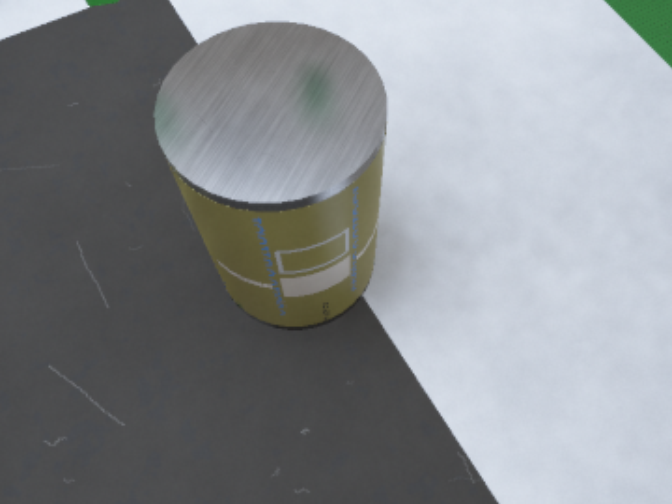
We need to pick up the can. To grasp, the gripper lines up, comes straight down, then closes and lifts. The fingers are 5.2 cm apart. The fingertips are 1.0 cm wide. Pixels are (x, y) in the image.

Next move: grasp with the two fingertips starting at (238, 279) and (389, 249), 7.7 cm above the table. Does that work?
No
